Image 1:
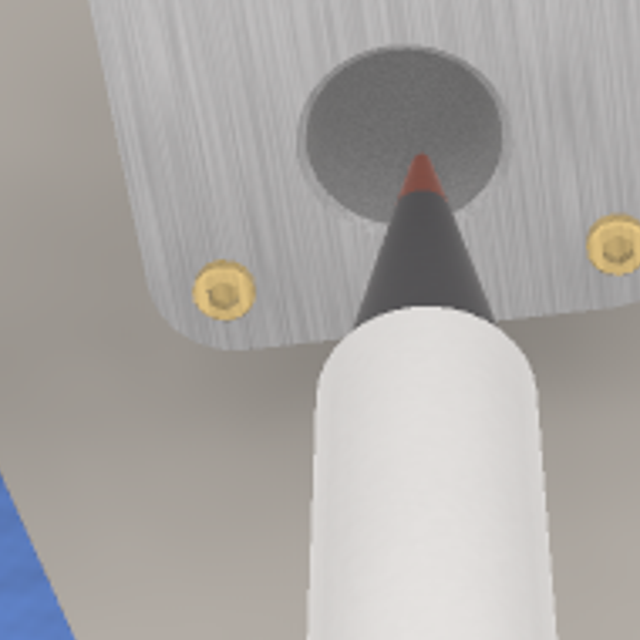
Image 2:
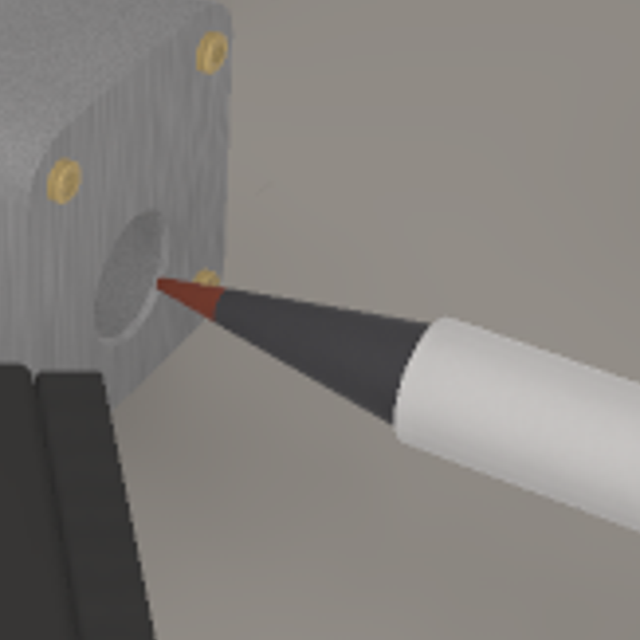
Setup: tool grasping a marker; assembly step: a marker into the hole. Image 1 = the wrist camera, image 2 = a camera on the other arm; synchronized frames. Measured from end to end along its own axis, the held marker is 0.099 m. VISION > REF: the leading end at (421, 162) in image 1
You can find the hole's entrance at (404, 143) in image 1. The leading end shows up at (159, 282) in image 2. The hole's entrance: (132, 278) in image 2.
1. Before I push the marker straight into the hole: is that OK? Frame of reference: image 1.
Not yet. Move the marker 1 mm left. Then guide it straight in.
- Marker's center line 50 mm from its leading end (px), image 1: (430, 589)
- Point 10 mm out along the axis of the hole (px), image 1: (405, 212)
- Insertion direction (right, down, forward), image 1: [0.00, -0.55, 0.84]
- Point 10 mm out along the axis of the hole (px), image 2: (215, 308)
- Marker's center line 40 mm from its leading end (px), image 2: (511, 411)
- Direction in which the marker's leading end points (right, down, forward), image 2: [-0.78, -0.31, 0.54]
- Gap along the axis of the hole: 3 mm
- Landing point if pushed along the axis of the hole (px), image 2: (138, 275)
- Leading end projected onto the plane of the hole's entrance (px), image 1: (420, 145)
